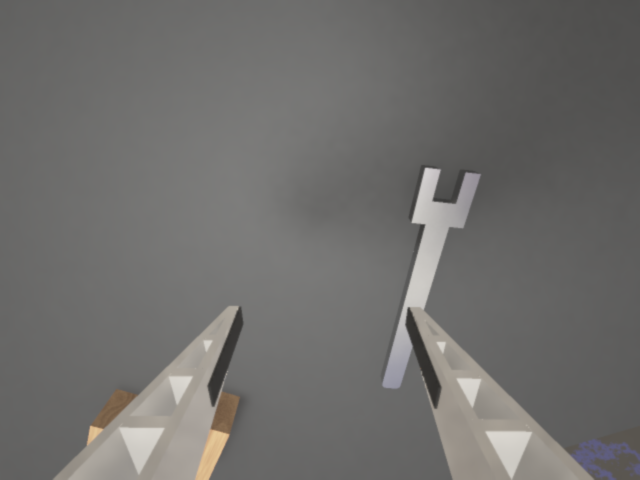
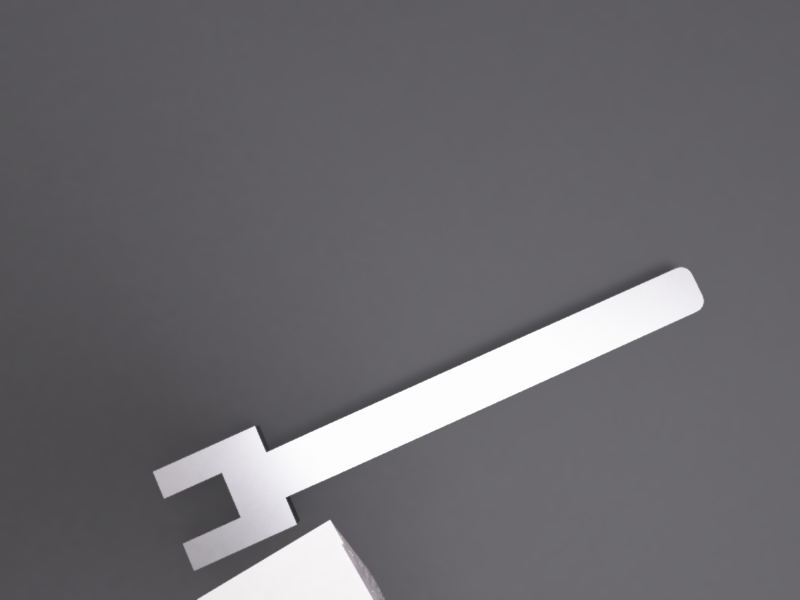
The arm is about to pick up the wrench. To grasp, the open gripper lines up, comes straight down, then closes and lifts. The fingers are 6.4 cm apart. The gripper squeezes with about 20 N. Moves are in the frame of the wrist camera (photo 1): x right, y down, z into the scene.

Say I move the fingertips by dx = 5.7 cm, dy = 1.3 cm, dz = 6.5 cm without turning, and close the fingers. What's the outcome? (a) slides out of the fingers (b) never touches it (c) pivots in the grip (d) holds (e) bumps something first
b

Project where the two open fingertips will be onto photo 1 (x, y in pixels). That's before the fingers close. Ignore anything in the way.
[364, 310] and [471, 310]

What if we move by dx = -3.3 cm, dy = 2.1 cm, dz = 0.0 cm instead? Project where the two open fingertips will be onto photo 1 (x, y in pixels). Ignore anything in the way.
[158, 368] and [321, 369]

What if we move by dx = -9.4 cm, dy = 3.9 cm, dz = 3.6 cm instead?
[75, 375] and [201, 376]

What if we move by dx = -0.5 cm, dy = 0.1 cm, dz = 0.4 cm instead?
[231, 316] and [390, 317]

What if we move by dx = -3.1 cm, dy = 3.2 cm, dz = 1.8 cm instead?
[182, 376] and [324, 377]

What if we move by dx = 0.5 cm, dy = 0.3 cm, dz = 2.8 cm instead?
[267, 307] and [400, 307]

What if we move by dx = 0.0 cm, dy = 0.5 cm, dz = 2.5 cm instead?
[255, 312] and [390, 313]

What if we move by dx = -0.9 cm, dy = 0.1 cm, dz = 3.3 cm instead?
[240, 301] and [369, 302]

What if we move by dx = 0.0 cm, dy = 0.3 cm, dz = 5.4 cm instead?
[266, 297] and [379, 297]
